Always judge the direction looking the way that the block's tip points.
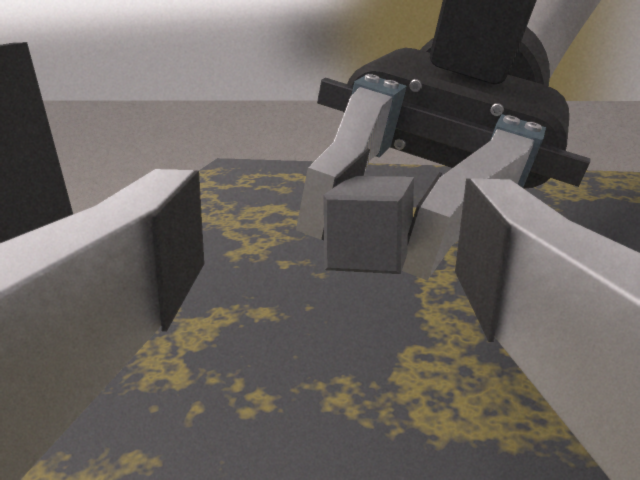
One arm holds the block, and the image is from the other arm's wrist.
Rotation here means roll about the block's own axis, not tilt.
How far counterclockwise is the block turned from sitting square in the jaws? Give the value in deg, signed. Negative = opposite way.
-17
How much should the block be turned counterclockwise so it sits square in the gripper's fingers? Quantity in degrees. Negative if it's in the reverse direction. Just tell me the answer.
17
